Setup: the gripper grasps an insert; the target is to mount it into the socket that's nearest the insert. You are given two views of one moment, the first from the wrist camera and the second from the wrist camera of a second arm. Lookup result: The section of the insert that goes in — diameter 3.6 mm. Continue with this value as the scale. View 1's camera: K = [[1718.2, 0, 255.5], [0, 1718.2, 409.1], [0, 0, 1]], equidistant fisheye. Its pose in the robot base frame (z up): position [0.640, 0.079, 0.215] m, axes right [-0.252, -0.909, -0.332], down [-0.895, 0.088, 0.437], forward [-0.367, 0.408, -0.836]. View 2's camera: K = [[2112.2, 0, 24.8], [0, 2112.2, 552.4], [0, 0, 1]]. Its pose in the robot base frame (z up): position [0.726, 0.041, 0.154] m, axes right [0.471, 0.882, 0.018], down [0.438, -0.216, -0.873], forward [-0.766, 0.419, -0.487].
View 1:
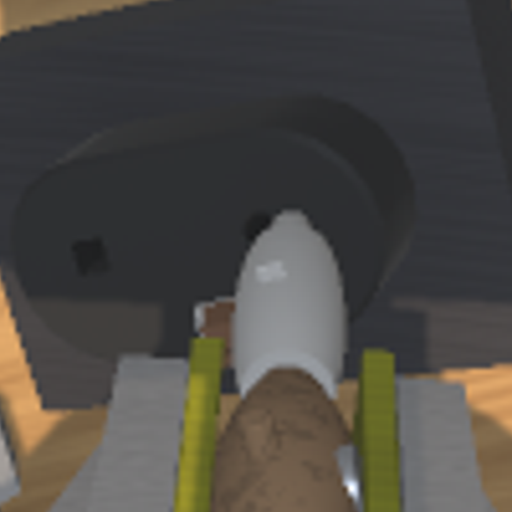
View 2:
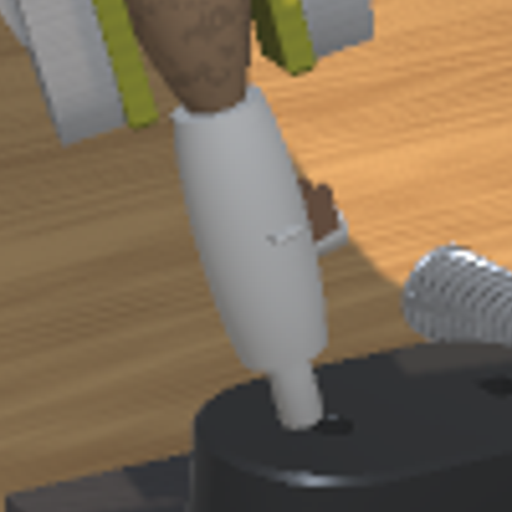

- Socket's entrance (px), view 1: (263, 232)
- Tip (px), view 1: (291, 228)
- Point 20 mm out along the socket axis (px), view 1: (181, 318)
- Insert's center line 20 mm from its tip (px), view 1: (288, 339)
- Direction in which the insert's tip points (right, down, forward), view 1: [0.03, -0.53, 0.85]
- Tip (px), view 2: (302, 418)
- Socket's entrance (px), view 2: (332, 425)
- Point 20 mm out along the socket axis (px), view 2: (354, 198)
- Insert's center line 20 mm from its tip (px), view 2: (242, 197)
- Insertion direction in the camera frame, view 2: [-0.02, 0.87, 0.49]
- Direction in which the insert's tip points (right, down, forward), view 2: [0.30, 0.84, 0.46]
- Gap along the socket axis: 1.6 mm
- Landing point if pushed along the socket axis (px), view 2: (301, 435)
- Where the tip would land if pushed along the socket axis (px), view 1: (296, 222)

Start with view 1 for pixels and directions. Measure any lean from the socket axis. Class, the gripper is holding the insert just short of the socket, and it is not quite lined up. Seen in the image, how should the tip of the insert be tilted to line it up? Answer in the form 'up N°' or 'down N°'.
down 4°

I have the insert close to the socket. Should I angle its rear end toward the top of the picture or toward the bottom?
Top

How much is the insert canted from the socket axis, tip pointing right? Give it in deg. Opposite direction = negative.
-18

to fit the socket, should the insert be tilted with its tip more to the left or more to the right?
right

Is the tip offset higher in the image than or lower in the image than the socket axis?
Higher

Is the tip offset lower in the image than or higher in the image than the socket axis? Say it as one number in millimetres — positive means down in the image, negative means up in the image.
-1.3

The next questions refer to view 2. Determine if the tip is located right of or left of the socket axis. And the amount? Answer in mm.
2.5 mm left

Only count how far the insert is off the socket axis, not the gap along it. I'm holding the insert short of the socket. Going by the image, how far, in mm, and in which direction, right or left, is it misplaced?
2.5 mm, left
